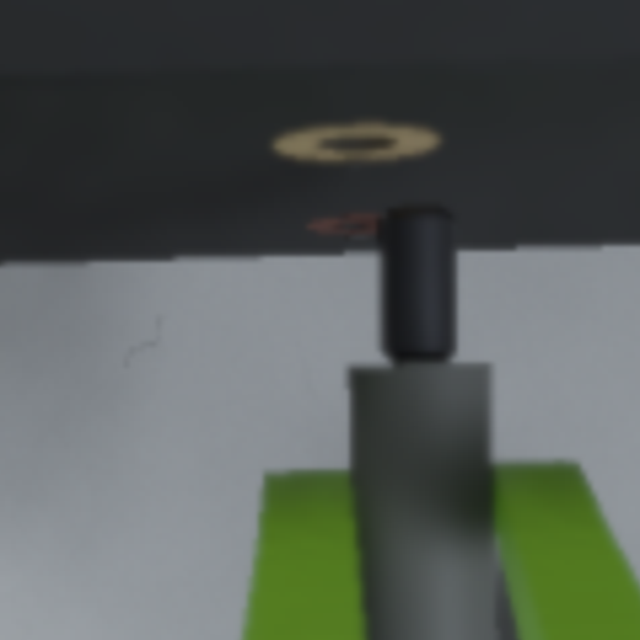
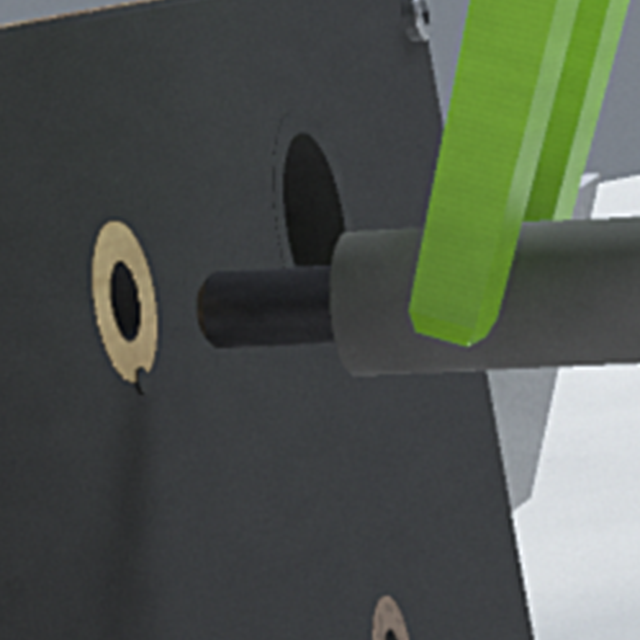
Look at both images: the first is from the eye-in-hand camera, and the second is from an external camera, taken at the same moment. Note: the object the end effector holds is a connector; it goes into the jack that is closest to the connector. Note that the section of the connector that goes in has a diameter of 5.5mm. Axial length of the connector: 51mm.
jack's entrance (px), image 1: (356,143)
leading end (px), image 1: (416,208)
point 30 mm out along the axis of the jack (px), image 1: (370,573)
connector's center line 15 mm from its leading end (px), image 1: (420,420)
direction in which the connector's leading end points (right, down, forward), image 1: [-0.02, -1.00, -0.01]
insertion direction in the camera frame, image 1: [-0.03, -1.00, 0.08]
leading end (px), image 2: (205,310)
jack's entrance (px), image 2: (124,301)
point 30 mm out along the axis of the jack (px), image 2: (533,241)
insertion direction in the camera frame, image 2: [-0.91, 0.15, 0.38]
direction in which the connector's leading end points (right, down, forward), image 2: [-0.92, 0.06, 0.39]
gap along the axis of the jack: 4.4 mm
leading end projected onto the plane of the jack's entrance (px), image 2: (149,318)
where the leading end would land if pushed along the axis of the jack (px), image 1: (414,146)
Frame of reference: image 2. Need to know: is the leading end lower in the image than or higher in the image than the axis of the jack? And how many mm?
1.5 mm lower
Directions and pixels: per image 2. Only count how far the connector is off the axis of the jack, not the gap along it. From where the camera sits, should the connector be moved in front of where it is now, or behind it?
in front
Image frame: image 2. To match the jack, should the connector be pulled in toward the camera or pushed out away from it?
Pulled in
